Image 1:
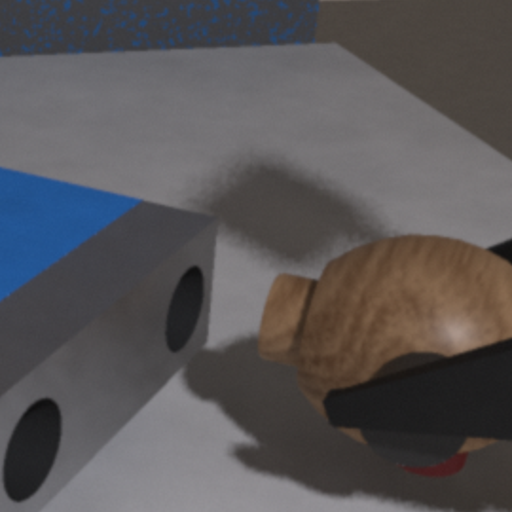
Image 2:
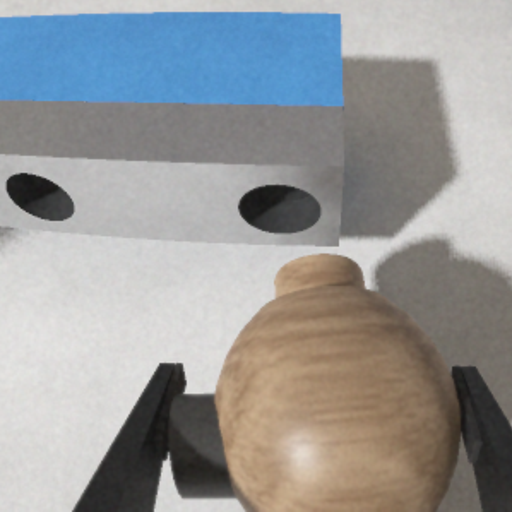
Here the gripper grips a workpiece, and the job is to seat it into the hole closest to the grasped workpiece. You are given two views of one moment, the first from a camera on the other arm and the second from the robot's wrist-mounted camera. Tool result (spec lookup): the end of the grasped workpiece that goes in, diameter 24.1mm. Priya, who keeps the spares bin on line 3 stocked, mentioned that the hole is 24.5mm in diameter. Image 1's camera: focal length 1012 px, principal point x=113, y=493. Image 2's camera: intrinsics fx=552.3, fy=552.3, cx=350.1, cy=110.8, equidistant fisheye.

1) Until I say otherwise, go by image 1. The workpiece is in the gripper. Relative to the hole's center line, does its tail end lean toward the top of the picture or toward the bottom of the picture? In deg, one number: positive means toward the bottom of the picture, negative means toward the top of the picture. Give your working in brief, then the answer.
Tip at x=270, y=315
30 mm back along its center line: x=378, y=338
If it were straight, that would be at x=375, y=343
The difference has a component of 5.4 px toward the top of the picture
At about 3.81 px/mm, that's 5.4 / 3.81 = 1.4 mm
Its tail end leans asin(1.4 / 30) = 3° that way, so its tip points toward the bottom of the picture
Final answer: -3
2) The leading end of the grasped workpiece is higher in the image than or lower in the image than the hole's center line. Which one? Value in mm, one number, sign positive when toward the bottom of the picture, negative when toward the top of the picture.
-4.4
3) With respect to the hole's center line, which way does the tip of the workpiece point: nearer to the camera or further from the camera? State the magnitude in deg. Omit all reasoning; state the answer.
5° nearer
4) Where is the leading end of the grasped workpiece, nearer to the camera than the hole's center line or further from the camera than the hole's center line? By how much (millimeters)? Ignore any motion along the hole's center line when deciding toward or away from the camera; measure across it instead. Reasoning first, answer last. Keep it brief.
Image 1: tip at x=270, y=315, hole at x=185, y=309
Image 2: tip at x=318, y=275, hole at x=279, y=210
Let g be the gap along the axis, d the offset away from image 1's camera, and s the offset downward in image 1
s ≈ -4.4 mm
In image 1 it looks 23.3 mm out along the axis: 0.93 g + 0.36 d = 23.3
In image 2 it looks 11.6 mm across the axis (right is positive): 0.91 d - 0.41 s = 11.6
Solving: g = 20.9 mm, d = 10.8 mm
Final answer: 10.8 mm further
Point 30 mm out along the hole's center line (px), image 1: x=286, y=337
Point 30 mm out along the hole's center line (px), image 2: x=273, y=302
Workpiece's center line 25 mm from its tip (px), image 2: x=328, y=360
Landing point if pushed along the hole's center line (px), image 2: x=318, y=214
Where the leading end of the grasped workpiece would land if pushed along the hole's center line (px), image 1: x=202, y=297
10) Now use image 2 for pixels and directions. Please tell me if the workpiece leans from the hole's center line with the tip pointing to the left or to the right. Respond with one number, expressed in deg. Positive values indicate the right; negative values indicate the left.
-6
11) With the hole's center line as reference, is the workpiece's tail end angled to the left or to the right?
Right
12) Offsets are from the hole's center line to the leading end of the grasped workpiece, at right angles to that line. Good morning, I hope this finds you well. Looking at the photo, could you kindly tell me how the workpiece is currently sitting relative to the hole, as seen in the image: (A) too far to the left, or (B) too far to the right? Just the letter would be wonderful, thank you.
B
